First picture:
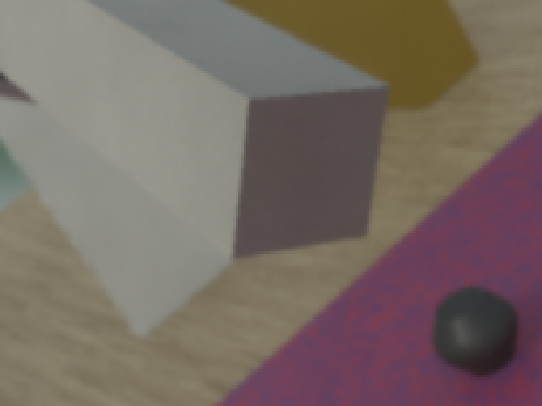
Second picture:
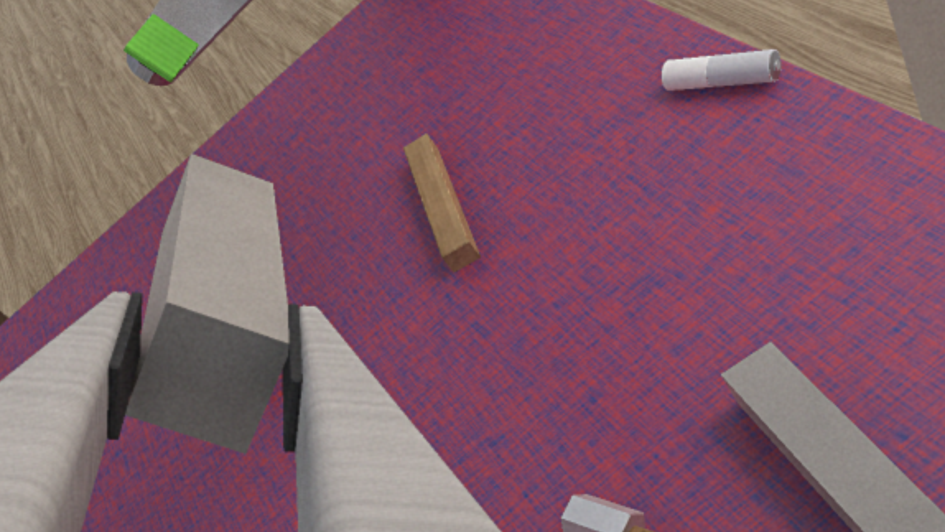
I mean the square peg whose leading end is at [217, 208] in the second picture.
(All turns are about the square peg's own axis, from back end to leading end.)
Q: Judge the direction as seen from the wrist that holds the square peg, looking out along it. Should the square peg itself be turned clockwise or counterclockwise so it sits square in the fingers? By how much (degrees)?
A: counterclockwise, 17°

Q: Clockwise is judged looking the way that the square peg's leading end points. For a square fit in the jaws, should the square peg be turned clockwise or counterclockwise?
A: counterclockwise

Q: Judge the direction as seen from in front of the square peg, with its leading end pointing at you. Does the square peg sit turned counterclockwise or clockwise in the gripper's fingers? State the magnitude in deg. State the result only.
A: counterclockwise, 17°

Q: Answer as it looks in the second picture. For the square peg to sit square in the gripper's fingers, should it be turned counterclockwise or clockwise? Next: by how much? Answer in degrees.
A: counterclockwise, 17°
